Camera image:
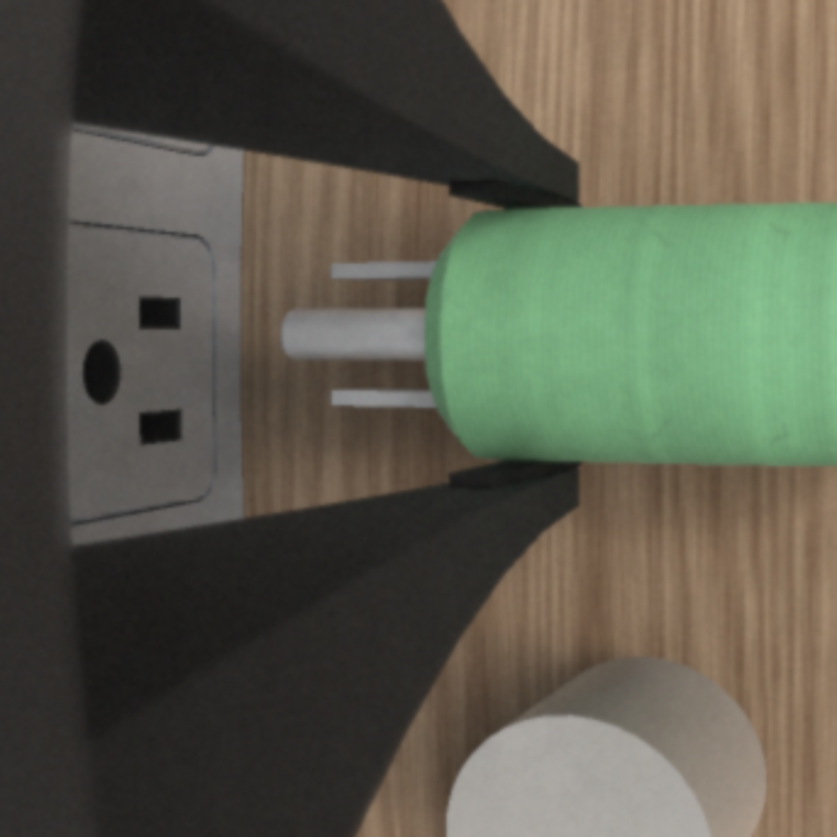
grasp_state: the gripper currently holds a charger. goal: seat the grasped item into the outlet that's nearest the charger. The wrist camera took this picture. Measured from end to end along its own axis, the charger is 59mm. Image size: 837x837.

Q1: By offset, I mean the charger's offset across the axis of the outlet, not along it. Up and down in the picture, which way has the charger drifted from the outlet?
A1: Up

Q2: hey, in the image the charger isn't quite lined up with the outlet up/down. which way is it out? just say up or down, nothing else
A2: up

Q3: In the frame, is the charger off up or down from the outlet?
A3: up

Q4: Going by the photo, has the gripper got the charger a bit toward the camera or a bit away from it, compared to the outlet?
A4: A bit toward the camera, 3 mm.

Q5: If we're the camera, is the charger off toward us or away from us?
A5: toward us

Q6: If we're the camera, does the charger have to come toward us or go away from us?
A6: away from us
